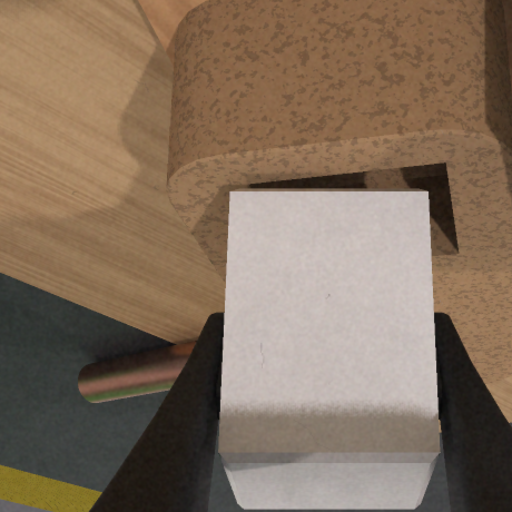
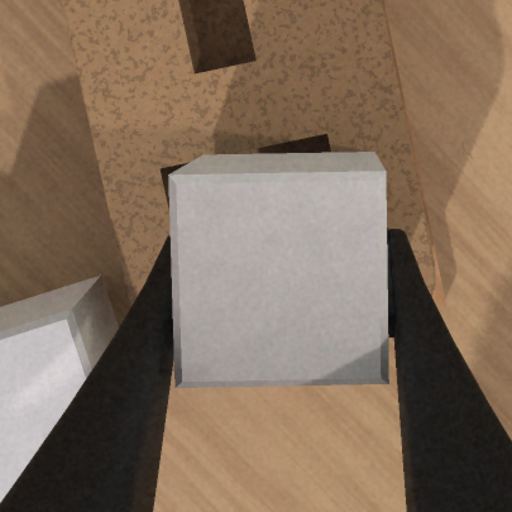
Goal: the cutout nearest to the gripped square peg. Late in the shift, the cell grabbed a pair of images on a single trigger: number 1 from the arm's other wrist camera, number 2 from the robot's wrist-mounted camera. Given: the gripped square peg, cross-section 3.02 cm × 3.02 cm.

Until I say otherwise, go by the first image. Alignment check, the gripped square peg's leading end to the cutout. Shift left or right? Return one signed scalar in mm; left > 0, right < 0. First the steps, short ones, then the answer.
Leading end at (329, 233), cutout at (361, 221)
Gap along the axis ≈ 2.4 mm
Pushed straight in, it lands at (329, 220)
Its miss has a component of 32.2 px left
Scale that way ≈ 5.94 px/mm
Offset = 32.2 / 5.94 = 5.4 mm
=> -5.4

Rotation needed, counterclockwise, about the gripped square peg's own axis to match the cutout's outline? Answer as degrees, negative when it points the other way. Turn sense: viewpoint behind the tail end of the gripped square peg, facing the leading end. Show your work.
Across its leading end, its midline runs from (246, 233) to (412, 233)
Matched to the cutout, that would run from (248, 240) to (412, 225)
So it's rolled about 11° clockwise
=> 11

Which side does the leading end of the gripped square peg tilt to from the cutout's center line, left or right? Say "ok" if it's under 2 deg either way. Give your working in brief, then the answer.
Leading end at (329, 233)
30 mm back along its center line: (329, 402)
If it were straight, that would be at (330, 403)
The difference has a component of 1.6 px left
At about 6.42 px/mm, that's 1.6 / 6.42 = 0.2 mm
Its tail end leans asin(0.2 / 30) = 0° that way
=> ok

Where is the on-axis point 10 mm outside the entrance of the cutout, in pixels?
(362, 275)

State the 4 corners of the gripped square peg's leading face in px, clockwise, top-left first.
(238, 188), (419, 188), (406, 271), (252, 271)

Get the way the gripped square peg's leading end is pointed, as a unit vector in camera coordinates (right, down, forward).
[0.00, -0.93, 0.38]

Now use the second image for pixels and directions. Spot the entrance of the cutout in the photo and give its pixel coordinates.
(261, 234)

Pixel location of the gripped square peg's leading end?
(291, 237)

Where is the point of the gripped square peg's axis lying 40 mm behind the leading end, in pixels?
(280, 277)

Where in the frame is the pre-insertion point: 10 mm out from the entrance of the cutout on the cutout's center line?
(257, 241)

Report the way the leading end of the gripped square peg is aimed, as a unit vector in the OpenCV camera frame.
[-0.01, -0.09, 1.00]

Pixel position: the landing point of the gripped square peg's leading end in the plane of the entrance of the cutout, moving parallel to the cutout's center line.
(291, 235)

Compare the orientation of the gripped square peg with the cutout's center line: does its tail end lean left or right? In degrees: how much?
right, 1 deg
